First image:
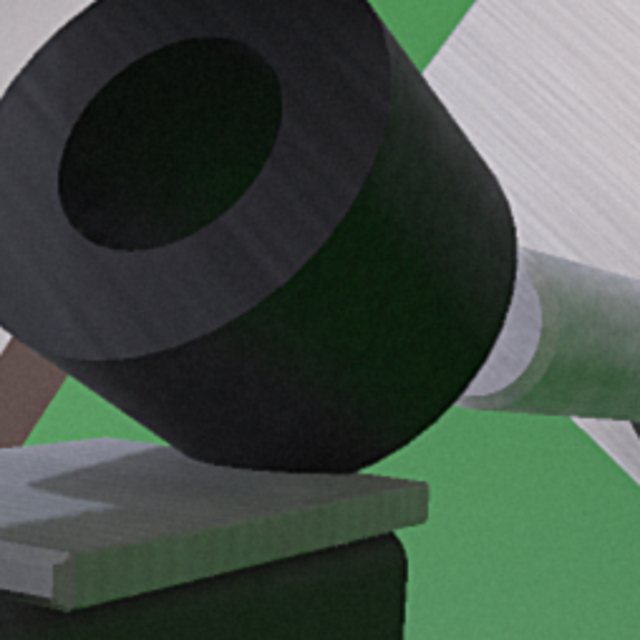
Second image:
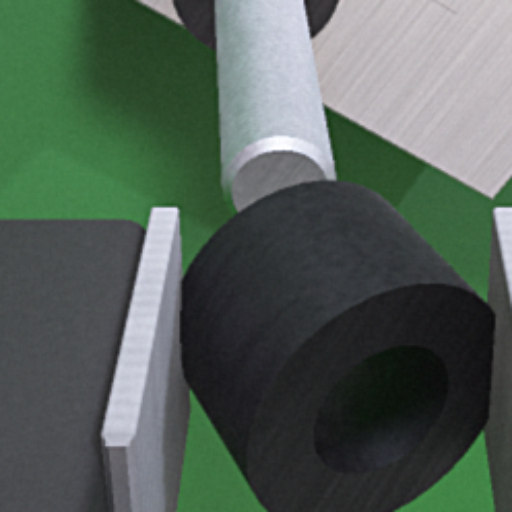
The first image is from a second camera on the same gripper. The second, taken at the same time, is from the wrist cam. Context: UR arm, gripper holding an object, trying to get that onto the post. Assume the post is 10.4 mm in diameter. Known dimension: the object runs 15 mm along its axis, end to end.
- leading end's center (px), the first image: [327, 296]
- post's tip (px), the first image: [476, 323]
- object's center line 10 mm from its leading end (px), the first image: [223, 195]
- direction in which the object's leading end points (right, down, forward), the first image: [0.29, 0.44, 0.85]
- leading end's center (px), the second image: [292, 294]
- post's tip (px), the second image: [280, 190]
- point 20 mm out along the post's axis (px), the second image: [296, 335]
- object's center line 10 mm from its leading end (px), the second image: [352, 371]
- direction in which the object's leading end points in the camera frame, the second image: [-0.46, -0.39, 0.80]
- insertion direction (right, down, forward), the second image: [-0.09, -0.42, 0.90]
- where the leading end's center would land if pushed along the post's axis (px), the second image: [280, 188]
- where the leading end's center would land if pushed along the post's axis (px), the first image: [472, 322]

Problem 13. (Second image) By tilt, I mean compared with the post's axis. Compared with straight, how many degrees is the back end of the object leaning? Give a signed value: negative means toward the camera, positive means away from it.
+2.4°

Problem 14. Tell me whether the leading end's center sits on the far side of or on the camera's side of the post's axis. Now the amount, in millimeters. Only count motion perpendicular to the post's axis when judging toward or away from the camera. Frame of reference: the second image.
0.3 mm to the camera's side

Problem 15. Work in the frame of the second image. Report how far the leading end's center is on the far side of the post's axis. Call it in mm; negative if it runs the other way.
-0.3

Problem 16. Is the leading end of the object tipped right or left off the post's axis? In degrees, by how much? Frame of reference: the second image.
22.0° left

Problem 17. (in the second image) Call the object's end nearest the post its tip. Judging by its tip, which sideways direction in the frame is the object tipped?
Left

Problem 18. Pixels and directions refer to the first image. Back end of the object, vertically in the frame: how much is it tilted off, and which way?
22.1°, up
